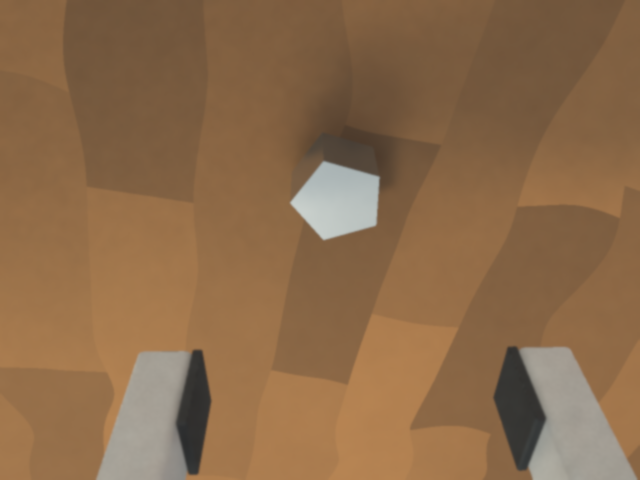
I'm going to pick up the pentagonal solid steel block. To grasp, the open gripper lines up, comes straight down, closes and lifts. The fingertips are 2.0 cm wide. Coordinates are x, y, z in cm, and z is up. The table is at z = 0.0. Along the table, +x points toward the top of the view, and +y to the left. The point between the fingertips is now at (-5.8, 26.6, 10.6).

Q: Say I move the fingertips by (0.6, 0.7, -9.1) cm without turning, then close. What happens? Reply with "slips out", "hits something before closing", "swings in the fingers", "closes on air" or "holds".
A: holds
